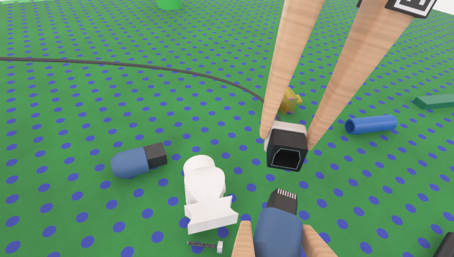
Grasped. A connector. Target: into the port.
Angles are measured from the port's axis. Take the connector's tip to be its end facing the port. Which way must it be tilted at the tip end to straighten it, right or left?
left

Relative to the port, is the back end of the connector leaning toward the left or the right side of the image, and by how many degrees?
Toward the left side, 9.6 degrees

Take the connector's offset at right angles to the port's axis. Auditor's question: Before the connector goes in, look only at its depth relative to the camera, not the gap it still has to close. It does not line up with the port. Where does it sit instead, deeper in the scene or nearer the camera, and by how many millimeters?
Deeper in the scene, 5.6 mm

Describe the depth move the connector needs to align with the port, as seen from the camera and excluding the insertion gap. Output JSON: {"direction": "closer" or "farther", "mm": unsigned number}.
{"direction": "closer", "mm": 5.6}

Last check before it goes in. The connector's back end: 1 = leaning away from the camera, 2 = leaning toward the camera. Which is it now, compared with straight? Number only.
2
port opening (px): [286, 158]
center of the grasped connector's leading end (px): [283, 199]
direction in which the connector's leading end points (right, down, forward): [0.30, -0.50, 0.81]
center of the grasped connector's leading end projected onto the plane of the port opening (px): [280, 165]
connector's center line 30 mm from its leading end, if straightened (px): [287, 251]
